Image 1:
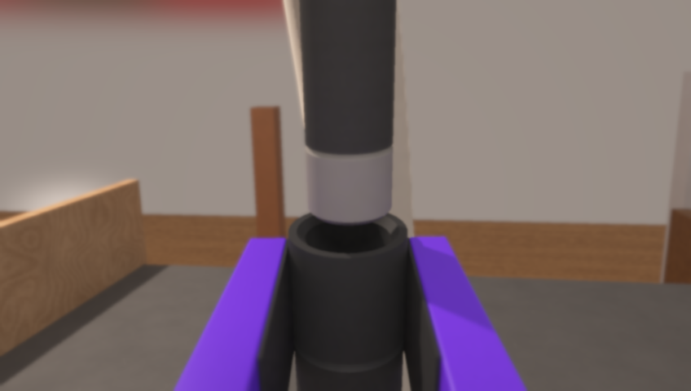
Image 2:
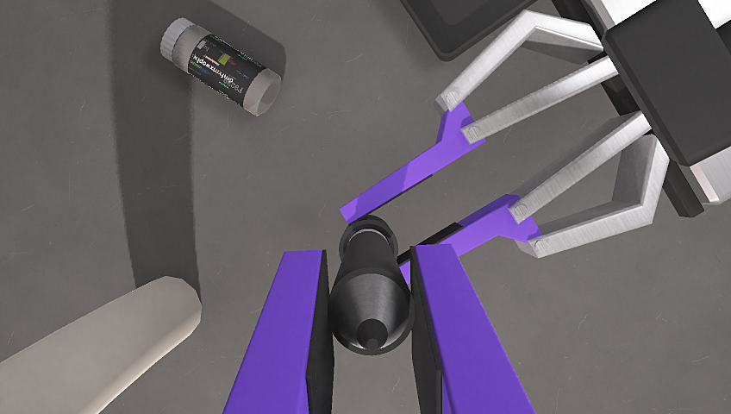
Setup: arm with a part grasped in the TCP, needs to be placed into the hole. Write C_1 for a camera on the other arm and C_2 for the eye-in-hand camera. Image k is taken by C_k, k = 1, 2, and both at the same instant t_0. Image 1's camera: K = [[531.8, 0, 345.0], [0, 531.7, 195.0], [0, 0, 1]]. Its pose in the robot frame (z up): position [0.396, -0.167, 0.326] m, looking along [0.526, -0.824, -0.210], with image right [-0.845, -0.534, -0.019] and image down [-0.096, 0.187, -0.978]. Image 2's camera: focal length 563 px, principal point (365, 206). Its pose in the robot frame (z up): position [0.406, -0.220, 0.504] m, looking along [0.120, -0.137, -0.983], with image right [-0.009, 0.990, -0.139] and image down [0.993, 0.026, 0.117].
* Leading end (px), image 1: (349, 209)
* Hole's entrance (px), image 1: (347, 229)
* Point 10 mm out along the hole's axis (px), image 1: (347, 178)
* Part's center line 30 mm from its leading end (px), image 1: (348, 40)
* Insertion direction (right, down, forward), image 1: [0.01, 0.93, 0.37]
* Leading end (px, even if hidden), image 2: (368, 249)
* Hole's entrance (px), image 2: (368, 249)
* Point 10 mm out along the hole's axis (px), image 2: (368, 252)
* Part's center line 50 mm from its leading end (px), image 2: (368, 267)
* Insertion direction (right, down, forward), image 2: [0.00, -0.02, 1.00]
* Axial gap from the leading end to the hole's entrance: 4.0 mm
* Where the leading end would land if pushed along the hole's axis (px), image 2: (368, 248)
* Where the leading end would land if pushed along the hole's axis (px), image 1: (349, 229)
